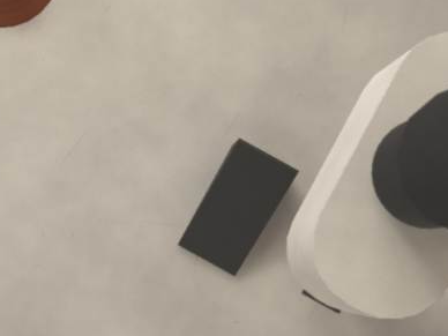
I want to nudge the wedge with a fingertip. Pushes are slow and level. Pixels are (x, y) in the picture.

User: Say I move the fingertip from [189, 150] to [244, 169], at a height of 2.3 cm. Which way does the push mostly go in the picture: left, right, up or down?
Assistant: right

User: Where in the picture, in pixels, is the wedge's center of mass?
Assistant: [243, 195]

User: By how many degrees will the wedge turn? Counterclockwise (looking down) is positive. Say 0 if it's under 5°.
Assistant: -15
